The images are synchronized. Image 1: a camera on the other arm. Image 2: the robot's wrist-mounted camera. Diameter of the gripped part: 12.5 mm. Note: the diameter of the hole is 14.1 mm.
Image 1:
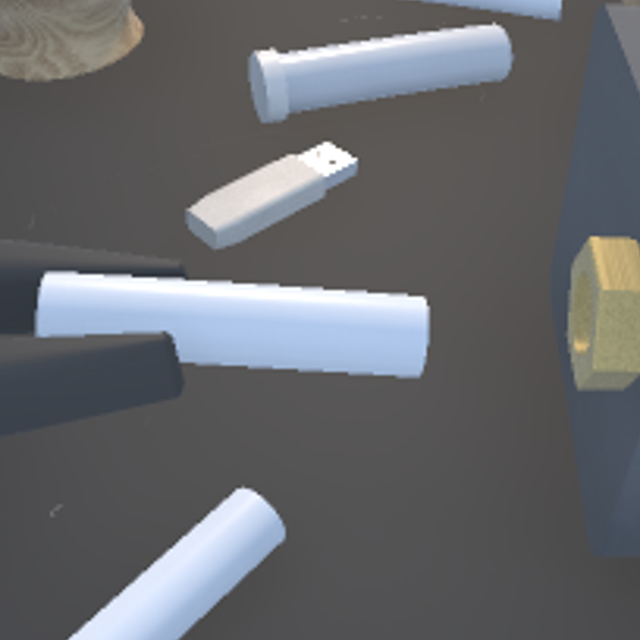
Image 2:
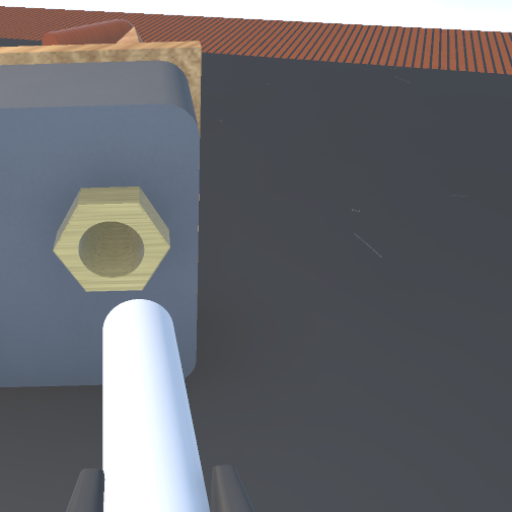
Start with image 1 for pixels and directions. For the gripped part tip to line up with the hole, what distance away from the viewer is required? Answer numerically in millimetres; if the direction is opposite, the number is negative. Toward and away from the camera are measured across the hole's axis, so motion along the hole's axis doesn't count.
3.8
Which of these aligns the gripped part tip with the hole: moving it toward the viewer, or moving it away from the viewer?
away
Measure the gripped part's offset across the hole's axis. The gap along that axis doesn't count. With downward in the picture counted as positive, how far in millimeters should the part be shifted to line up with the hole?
-4.5 mm
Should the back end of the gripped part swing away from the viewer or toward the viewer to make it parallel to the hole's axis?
away
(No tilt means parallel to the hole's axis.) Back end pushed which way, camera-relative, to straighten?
Away from the camera.
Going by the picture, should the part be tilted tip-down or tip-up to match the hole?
tip-up
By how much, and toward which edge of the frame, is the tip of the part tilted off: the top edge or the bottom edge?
3° toward the bottom edge
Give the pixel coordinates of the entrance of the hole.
[581, 313]
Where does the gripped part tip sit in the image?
[420, 336]
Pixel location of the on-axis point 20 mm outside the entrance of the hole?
[459, 309]
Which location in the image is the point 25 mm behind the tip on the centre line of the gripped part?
[259, 326]
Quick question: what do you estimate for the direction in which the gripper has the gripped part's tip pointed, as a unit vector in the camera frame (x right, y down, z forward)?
[0.99, 0.06, 0.14]
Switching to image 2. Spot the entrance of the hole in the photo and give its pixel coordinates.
[111, 250]
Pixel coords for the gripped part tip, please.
[138, 330]
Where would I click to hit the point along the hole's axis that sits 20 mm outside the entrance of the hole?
[106, 306]
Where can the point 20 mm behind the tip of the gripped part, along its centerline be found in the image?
[145, 402]
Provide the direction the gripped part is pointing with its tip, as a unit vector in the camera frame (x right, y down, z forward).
[-0.06, -0.40, 0.92]
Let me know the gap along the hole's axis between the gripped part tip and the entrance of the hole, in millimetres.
26.4
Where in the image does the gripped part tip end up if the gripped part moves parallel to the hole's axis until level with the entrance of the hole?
[138, 251]
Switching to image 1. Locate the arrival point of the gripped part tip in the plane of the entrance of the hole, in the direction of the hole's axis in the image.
[586, 341]
